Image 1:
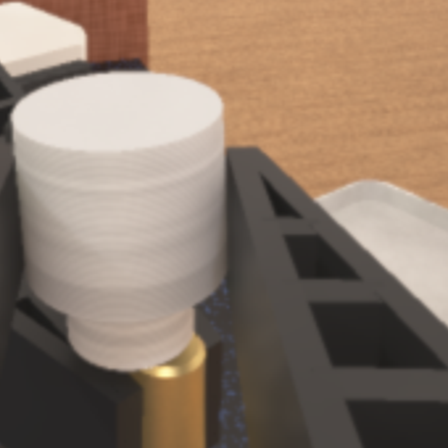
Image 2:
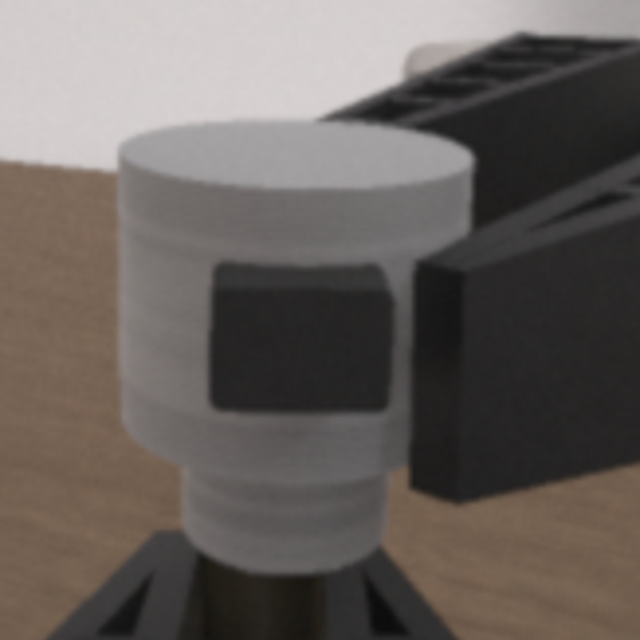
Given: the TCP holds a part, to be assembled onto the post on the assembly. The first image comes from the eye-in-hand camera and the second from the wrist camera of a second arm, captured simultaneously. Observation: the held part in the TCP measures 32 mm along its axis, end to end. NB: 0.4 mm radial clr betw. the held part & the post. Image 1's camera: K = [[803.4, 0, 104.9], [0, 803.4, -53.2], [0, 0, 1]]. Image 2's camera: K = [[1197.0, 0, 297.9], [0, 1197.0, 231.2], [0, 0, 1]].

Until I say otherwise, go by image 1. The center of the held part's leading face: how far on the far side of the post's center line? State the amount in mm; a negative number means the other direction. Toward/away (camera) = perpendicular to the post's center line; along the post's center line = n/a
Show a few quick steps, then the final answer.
Image 1: leading end at (131, 328), post at (165, 343)
Image 2: leading end at (285, 522), post at (261, 507)
Let g be the gap along the axis, d the offset away from image 1's camera, and s the offset to the right in image 1
s ≈ -4.6 mm
In image 1 it looks 1.8 mm out along the axis: 0.8 g + 0.6 d + 0.01 s = 1.8
In image 2 it looks -1.2 mm out along the axis: 0.9 g - 0.31 d + 0.29 s = -1.2
Solving: g = 0.8 mm, d = 2.0 mm
So: +2.0

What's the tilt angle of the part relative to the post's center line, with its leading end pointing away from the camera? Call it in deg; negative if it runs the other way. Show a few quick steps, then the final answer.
Leading end at (131, 328)
30 mm back along its center line: (117, 122)
If it were straight, that would be at (129, 124)
The difference has a component of 1.5 px farther from the camera
At about 3.1 px/mm, that's 1.5 / 3.1 = 0.5 mm
Its tail end leans asin(0.5 / 30) = 1° that way, so its leading end points closer to the camera
So: -1

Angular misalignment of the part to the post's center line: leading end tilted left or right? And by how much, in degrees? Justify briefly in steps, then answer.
Leading end at (131, 328)
30 mm back along its center line: (117, 122)
If it were straight, that would be at (129, 124)
The difference has a component of 11.6 px left
At about 7.62 px/mm, that's 11.6 / 7.62 = 1.5 mm
Its tail end leans asin(1.5 / 30) = 3° that way, so its leading end points right
So: Right, 3°

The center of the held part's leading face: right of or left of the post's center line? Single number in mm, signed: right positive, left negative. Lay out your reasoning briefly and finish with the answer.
Leading end at (131, 328), post at (165, 343)
Gap along the axis ≈ 0.8 mm
Pushed straight on, it lands at (131, 333)
Its miss has a component of 33.9 px left
Scale that way ≈ 7.32 px/mm
Offset = 33.9 / 7.32 = 4.6 mm
So: -4.6
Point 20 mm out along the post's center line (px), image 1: (165, 208)
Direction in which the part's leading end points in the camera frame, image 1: [0.06, 0.98, 0.17]
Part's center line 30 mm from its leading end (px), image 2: (294, 177)
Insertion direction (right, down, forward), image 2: [0.00, 0.98, 0.21]
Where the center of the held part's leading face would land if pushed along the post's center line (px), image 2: (285, 531)

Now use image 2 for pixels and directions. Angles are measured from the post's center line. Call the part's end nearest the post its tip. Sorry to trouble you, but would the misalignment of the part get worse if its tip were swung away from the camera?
Yes

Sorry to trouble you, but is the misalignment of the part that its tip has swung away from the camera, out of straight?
Yes

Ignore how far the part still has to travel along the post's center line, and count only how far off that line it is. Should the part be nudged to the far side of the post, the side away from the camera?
Yes
